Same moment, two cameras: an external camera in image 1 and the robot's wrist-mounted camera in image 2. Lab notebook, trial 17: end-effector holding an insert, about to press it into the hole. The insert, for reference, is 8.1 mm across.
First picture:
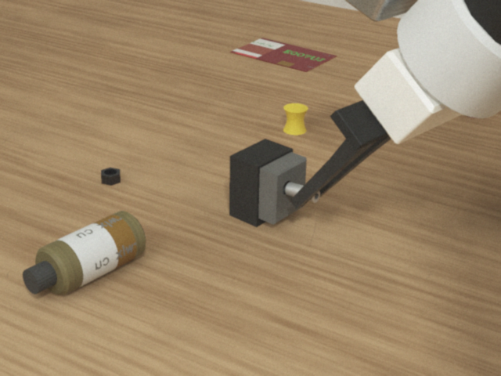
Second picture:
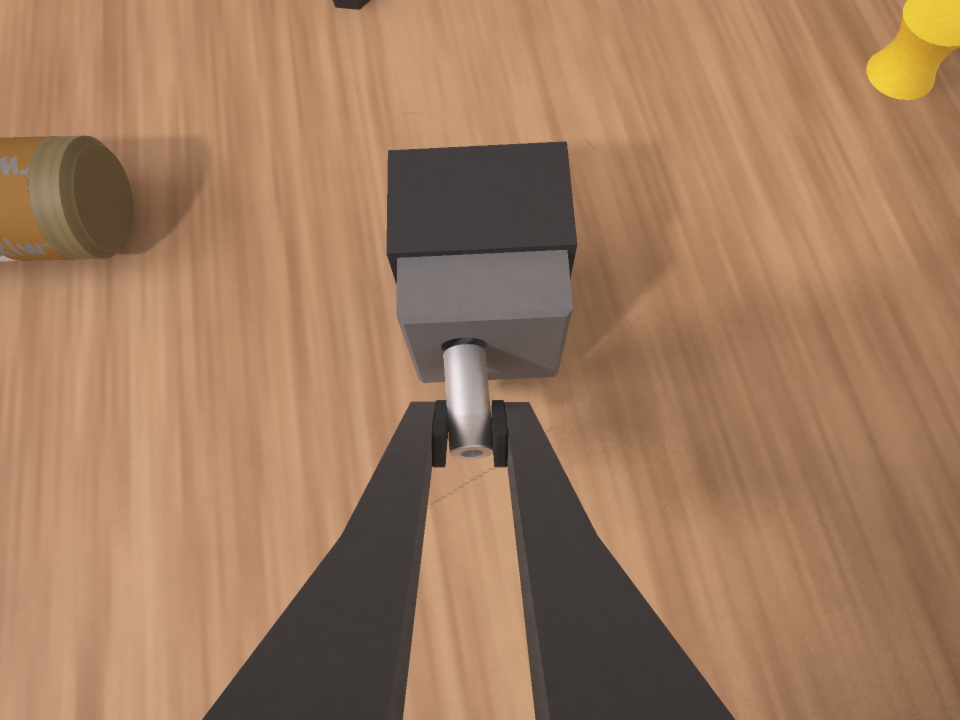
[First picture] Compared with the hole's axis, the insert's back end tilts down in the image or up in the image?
up
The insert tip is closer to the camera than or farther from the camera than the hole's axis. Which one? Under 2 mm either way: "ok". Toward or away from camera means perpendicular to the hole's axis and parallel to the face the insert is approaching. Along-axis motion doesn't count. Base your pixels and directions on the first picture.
ok
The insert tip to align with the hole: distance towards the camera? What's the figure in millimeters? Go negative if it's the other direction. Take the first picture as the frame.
0
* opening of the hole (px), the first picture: (287, 187)
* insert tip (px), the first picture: (289, 188)
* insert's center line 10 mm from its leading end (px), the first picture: (302, 192)
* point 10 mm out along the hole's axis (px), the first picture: (300, 193)
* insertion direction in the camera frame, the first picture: [-0.76, -0.31, 0.57]
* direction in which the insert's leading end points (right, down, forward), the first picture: [-0.79, -0.22, 0.57]
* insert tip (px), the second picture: (464, 353)
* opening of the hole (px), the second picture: (464, 346)
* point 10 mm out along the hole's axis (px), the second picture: (466, 396)
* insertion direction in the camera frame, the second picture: [-0.04, -0.93, 0.36]
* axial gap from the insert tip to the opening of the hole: 1 mm
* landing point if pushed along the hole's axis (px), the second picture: (464, 346)
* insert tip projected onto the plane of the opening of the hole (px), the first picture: (287, 187)
